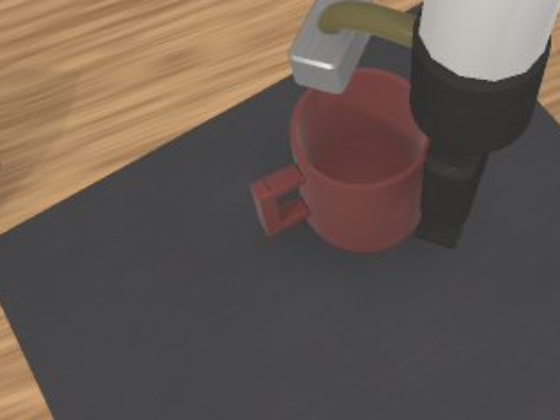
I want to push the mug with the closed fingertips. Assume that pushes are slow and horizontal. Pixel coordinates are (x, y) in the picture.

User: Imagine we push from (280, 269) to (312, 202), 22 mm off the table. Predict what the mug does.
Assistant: It slides, and turns clockwise by about 25° (seen from above).
